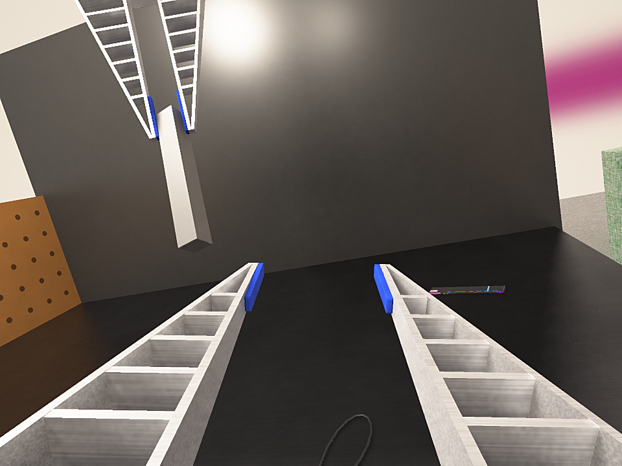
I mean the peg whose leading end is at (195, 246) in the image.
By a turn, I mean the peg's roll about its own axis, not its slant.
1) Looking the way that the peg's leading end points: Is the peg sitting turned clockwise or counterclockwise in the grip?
Clockwise
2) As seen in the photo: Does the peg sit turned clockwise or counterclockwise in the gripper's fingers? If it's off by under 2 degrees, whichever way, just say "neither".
Counterclockwise
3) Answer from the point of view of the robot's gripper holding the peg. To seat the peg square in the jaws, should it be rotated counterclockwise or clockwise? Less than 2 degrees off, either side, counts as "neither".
Counterclockwise
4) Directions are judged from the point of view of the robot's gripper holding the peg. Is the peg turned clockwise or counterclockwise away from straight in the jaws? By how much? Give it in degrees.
27 degrees clockwise
